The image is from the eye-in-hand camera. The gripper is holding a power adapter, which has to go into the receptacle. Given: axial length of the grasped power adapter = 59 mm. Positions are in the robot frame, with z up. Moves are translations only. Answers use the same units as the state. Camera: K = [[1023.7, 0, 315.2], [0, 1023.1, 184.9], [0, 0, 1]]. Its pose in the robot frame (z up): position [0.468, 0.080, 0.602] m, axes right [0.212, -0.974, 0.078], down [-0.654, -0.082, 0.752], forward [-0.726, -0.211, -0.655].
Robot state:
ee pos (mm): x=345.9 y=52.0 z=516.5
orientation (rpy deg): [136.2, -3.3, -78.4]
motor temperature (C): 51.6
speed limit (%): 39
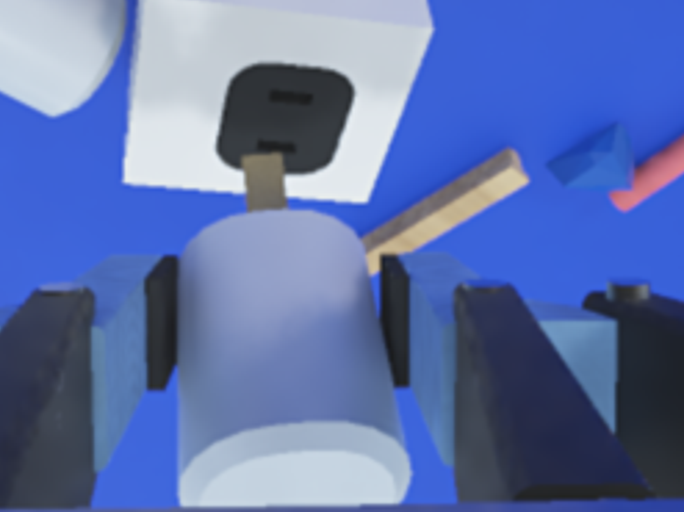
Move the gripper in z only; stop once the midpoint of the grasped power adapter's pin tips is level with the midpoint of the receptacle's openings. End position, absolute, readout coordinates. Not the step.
x=345.9 y=52.0 z=497.2
